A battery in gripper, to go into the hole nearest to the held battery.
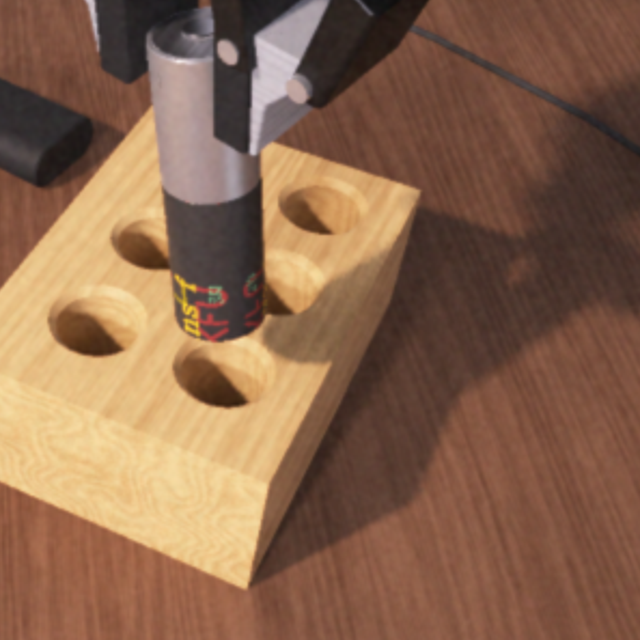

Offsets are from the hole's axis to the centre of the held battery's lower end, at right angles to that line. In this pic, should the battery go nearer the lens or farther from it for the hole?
Farther
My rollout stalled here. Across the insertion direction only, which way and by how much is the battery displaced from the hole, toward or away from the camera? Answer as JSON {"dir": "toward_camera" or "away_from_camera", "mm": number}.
{"dir": "toward_camera", "mm": 4}
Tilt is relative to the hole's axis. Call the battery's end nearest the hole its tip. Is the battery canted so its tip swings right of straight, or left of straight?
Right
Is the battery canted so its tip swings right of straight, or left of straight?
Right
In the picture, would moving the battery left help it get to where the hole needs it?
No
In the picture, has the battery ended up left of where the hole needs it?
Yes
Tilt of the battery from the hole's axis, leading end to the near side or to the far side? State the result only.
near side
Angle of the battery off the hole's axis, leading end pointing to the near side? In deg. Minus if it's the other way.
4
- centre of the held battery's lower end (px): (220, 312)
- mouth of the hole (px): (224, 369)
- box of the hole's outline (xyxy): [180, 337, 268, 402]
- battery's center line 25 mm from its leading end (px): (214, 224)
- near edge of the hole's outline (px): (219, 402)
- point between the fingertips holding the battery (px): (206, 83)
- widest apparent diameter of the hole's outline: 87 px
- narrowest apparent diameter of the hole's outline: 64 px
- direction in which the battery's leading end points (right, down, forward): [0.11, 0.72, 0.68]
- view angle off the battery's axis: 49 degrees
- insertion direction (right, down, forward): [-0.03, 0.67, 0.75]
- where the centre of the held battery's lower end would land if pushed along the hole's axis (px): (211, 380)
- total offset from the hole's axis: 5 mm
